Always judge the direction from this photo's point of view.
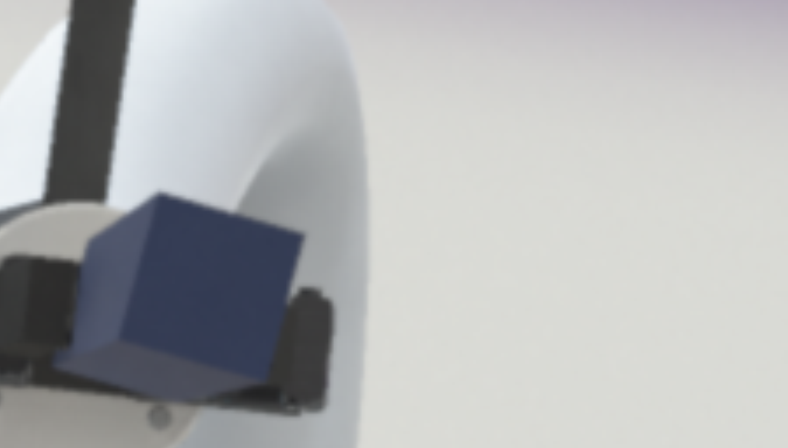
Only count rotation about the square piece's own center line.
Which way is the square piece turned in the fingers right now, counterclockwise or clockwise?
Clockwise
